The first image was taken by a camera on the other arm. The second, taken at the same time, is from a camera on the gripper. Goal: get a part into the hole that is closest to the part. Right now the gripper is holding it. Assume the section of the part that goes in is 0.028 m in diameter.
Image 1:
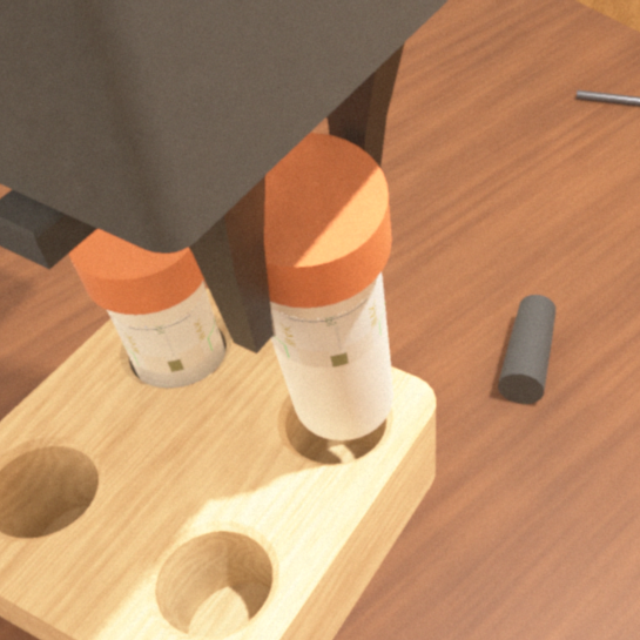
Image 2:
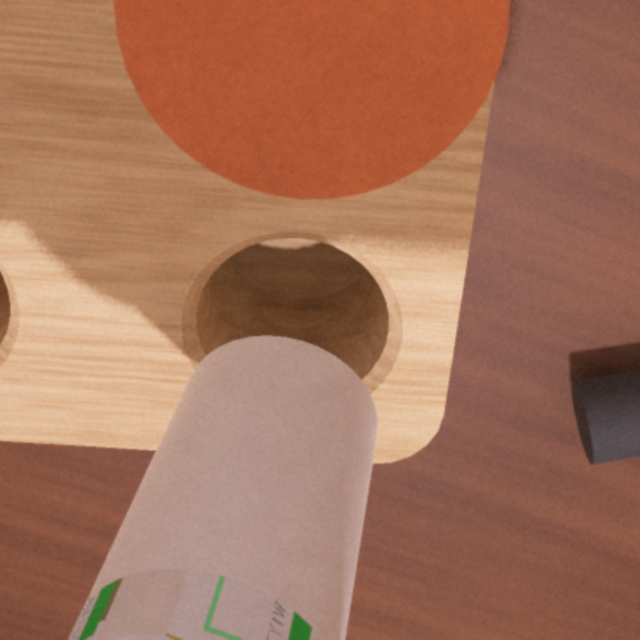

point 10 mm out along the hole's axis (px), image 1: [332, 397]
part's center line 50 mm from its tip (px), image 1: [321, 290]
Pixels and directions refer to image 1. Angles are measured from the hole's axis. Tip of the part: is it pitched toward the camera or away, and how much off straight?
Away, 9°
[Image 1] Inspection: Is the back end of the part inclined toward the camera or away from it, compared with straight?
The back end is inclined 9° toward the camera.
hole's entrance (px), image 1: [335, 418]
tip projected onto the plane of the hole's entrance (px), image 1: [348, 426]
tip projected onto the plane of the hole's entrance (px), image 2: [286, 357]
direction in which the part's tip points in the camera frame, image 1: [-0.03, 0.42, 0.91]
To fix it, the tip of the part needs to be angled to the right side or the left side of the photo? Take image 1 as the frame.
It needs to be angled to the left side.
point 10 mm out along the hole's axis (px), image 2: [289, 368]
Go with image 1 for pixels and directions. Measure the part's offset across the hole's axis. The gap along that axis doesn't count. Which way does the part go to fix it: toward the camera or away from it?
Away from the camera, 3.5 mm.
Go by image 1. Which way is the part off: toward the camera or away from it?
Toward the camera, 3.5 mm.
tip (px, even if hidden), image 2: [281, 411]
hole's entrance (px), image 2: [292, 331]
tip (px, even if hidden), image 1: [344, 397]
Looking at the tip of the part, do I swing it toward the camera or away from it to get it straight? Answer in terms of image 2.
Away
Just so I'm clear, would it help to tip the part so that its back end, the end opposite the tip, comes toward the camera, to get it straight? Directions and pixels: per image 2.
Yes
